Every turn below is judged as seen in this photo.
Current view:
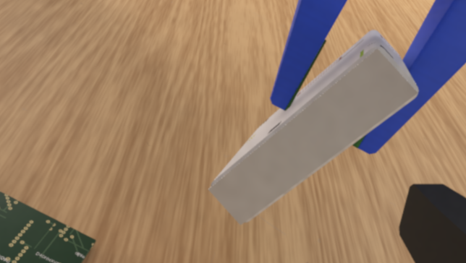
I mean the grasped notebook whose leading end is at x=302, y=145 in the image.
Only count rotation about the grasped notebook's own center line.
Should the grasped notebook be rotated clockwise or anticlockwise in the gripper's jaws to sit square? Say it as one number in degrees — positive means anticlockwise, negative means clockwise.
+19

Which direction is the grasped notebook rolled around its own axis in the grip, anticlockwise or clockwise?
Clockwise
